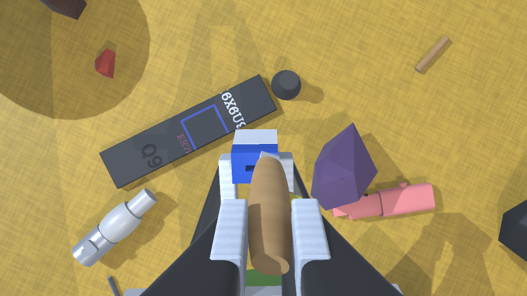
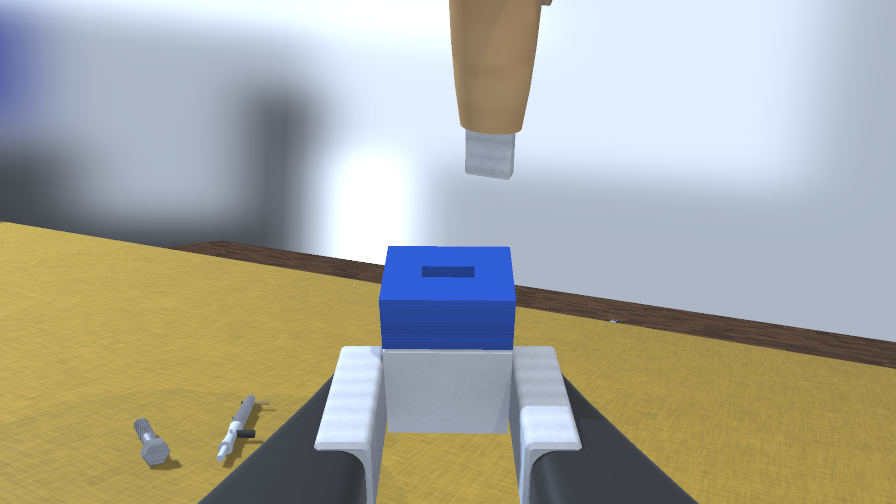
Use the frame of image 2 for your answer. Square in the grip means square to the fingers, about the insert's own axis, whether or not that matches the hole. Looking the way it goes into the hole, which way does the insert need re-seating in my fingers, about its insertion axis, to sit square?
Counterclockwise

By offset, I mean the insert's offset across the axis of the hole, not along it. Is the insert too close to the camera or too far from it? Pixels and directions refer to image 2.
Too far

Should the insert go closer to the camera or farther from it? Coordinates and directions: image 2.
Closer

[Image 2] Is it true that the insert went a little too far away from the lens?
Yes

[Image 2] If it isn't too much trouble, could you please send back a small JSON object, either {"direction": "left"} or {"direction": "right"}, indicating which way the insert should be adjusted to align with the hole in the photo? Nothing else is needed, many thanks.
{"direction": "left"}

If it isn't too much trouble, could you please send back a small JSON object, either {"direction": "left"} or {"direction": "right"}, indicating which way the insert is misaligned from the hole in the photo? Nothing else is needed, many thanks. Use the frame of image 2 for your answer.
{"direction": "right"}

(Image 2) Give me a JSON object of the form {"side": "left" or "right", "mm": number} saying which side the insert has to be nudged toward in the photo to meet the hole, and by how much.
{"side": "left", "mm": 5.2}

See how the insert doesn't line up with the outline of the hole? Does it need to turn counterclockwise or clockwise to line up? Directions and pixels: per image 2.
counterclockwise

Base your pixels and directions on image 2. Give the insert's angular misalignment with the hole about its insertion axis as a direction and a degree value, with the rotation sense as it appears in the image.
clockwise 18 deg
